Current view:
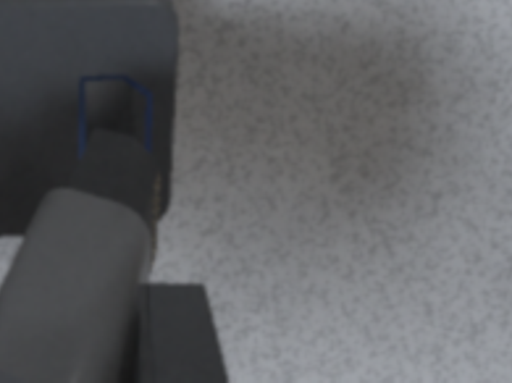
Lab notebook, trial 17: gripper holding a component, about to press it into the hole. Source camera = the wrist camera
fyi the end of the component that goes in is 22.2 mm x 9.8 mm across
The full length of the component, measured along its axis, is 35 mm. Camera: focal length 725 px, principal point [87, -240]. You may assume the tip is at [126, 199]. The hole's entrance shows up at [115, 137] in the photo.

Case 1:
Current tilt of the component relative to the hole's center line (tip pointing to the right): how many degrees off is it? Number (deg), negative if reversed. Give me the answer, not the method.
23
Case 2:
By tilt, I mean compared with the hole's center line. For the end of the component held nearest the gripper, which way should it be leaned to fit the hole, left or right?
right
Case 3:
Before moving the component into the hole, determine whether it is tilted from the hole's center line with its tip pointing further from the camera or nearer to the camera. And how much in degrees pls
4° further
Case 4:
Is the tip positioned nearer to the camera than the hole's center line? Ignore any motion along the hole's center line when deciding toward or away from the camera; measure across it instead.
yes
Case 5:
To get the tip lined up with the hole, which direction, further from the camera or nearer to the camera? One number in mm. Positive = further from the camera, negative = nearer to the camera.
3
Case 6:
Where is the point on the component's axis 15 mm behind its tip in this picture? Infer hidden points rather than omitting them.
[93, 291]
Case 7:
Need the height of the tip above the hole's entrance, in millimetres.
15
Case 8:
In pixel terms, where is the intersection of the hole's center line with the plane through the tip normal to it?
[126, 216]
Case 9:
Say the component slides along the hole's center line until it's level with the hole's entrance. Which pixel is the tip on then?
[114, 122]
